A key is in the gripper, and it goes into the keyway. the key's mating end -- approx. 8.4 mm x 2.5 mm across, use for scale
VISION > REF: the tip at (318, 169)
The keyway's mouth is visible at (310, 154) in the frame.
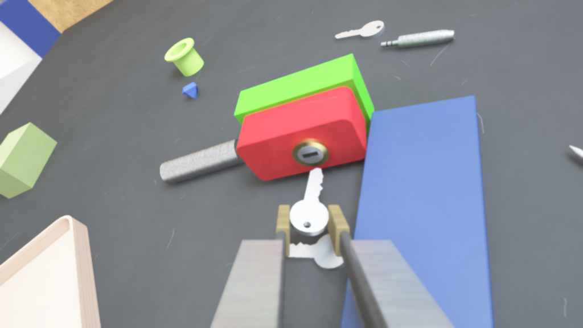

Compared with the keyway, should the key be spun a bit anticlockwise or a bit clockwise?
anticlockwise

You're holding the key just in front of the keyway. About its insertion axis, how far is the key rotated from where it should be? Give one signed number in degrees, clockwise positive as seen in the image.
+26°

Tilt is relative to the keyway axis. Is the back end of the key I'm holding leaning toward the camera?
Yes.

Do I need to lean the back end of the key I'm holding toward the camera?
No.

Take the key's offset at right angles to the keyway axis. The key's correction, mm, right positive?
-5.2 mm

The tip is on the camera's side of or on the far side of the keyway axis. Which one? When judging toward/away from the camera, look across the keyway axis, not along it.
Far side

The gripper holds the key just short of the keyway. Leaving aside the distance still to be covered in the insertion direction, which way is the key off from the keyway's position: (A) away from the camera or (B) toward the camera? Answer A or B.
A

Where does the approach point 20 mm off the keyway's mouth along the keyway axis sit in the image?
(307, 183)

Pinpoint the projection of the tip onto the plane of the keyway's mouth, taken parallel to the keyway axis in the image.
(319, 161)

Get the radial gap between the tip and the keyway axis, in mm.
7.6 mm
